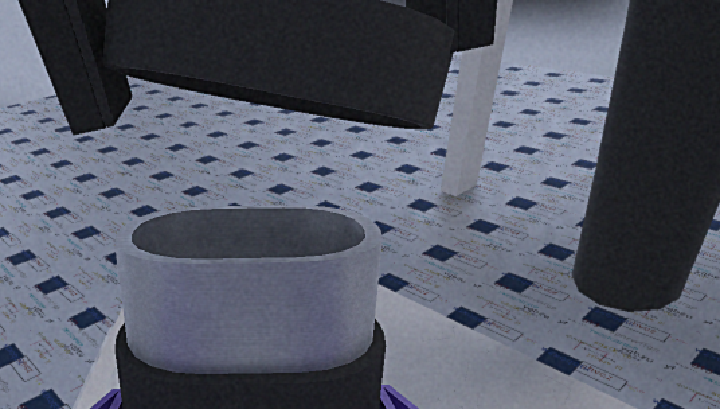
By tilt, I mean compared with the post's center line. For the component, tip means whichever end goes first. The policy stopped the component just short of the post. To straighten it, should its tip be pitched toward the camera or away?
Its tip should be pitched away from the camera.

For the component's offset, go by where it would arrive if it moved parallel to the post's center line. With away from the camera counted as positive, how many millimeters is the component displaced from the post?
-1.6 mm

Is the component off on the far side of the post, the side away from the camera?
No

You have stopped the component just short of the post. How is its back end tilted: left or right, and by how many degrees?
Right, 11°

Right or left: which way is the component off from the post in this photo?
It's off to the right.

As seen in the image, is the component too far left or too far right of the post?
Too far right
